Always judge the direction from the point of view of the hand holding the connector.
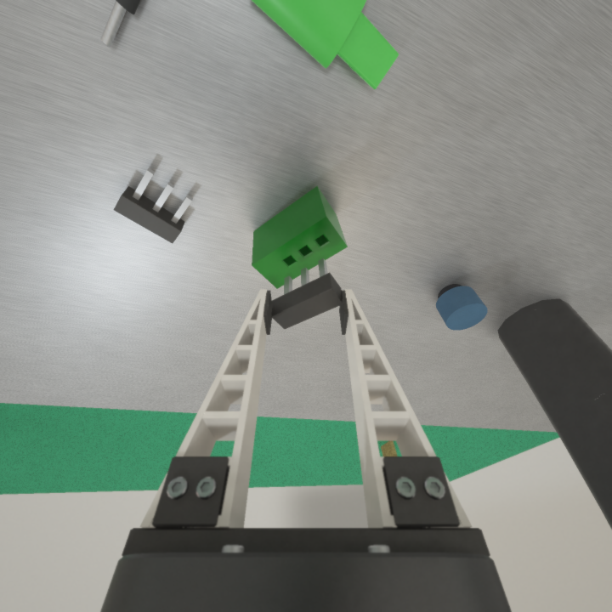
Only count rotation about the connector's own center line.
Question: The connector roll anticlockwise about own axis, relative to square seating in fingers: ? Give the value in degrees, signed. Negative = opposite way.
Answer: 32
